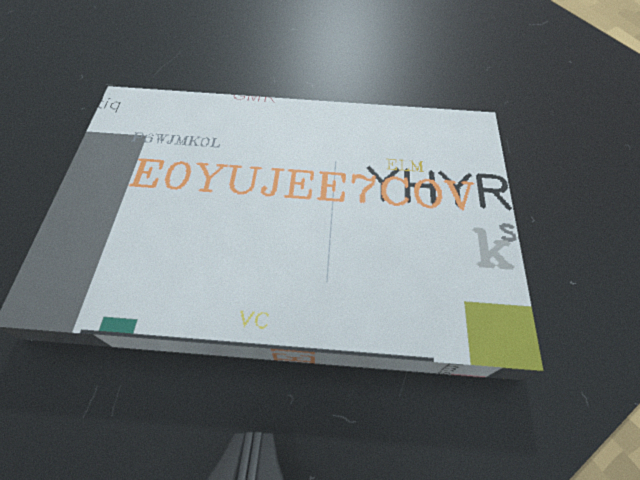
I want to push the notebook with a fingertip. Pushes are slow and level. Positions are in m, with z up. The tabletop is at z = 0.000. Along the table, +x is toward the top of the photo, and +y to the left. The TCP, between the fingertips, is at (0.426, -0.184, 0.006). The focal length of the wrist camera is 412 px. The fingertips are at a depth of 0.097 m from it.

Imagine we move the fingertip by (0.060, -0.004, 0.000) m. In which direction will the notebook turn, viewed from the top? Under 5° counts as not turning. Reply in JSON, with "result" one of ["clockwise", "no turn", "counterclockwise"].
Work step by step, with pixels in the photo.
The push goes from (255, 455) to (282, 234).
In the photo, it goes mostly up.
The center of mass is at (286, 212).
The push's line passes through the center of mass.
Pushing up, through the center of mass, slides it with almost no turn.
Answer: {"result": "no turn"}
